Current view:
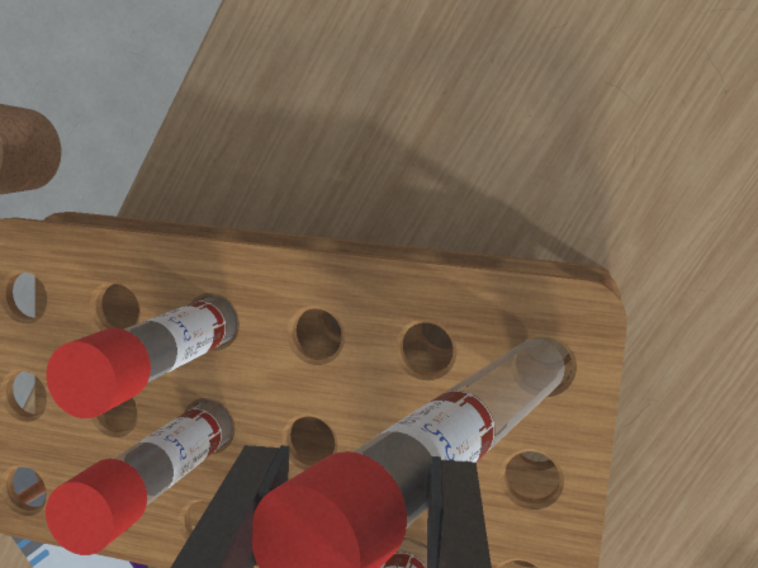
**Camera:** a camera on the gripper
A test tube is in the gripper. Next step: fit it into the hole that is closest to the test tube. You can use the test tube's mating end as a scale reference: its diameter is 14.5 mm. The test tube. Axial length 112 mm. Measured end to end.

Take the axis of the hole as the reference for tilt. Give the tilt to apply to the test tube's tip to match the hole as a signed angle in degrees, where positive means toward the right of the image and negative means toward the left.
-13°
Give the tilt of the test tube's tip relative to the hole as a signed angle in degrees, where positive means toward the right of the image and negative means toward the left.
+13°
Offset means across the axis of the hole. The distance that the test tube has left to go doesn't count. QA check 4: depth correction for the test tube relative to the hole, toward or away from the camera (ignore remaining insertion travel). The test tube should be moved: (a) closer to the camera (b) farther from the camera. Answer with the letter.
b
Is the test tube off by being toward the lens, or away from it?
Toward the lens, 1 mm.
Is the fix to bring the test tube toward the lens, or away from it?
Away from the lens, 1 mm.
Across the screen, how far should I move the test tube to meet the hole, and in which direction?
1 mm to the right
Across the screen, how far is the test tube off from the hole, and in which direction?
1 mm to the left
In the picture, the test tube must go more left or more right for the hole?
More right
